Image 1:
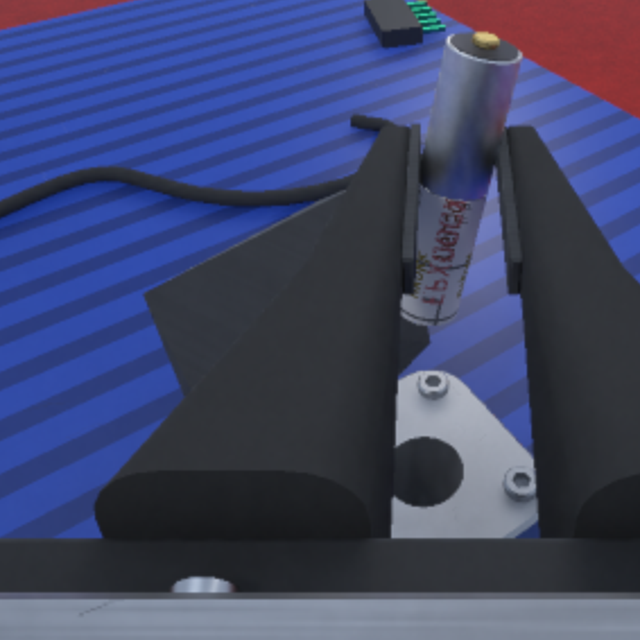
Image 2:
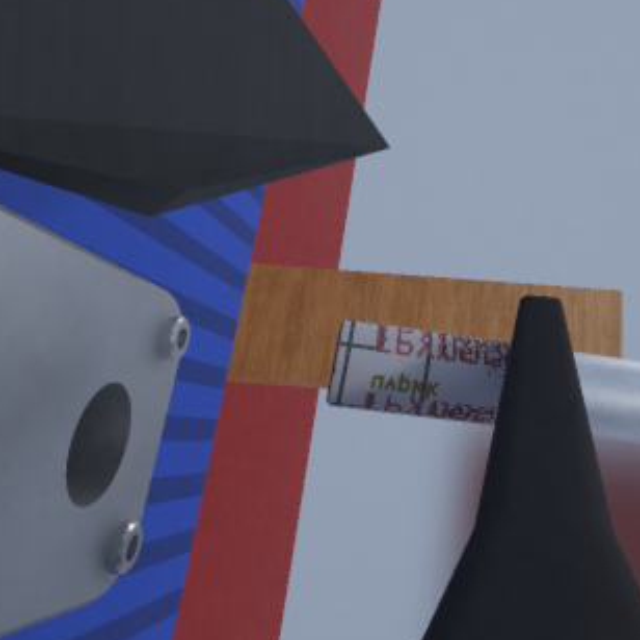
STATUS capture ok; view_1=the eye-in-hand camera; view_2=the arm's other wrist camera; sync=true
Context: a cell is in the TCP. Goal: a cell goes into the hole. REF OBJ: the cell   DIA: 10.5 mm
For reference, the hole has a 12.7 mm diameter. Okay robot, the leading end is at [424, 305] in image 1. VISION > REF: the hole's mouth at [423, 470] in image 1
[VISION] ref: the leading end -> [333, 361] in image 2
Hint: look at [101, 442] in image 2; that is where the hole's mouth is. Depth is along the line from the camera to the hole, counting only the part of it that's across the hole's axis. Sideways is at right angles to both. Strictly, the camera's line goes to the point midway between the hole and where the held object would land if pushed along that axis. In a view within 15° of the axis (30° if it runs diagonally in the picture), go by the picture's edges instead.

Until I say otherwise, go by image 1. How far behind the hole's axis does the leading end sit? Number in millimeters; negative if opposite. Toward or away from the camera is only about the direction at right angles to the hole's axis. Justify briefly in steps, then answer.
Image 1: leading end at [424, 305], hole at [423, 470]
Image 2: leading end at [333, 361], hole at [101, 442]
Let g be the gap along the axis, d the offset away from image 1's camera, and s the offset to the right in image 1
s ≈ 0.7 mm
In image 1 it looks 24.0 mm out along the axis: 0.58 g + 0.81 d = 24.0
In image 2 it looks 23.4 mm out along the axis: 0.9 g + 0.23 d + 0.36 s = 23.4
Solving: g = 22.2 mm, d = 13.7 mm
Final answer: 13.7
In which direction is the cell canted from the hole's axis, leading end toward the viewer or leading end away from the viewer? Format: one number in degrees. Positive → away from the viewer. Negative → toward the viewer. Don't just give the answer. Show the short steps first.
If it were straight, the cell would be seen about 46° from end-on
It's seen about 52° from end-on
Its tail end leans 52 - 46 = 6° away from the viewer, so its leading end points toward the viewer
Final answer: -6
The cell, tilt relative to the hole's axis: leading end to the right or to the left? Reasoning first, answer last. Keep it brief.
Leading end at [424, 305]
30 mm back along its center line: [463, 138]
If it were straight, that would be at [421, 144]
The difference has a component of 42.4 px to the right
At about 7.17 px/mm, that's 42.4 / 7.17 = 5.9 mm
Its tail end leans asin(5.9 / 30) = 11° that way, so its leading end points to the left
Final answer: left
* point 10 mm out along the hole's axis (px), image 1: [422, 428]
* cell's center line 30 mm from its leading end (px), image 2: [560, 390]
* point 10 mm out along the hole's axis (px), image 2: [192, 449]
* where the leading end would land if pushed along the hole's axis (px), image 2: [157, 348]
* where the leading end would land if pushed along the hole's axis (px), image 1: [426, 400]
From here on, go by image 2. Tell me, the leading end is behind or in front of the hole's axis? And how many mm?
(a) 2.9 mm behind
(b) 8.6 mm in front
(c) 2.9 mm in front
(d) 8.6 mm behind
d
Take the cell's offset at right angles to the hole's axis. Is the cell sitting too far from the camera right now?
Yes
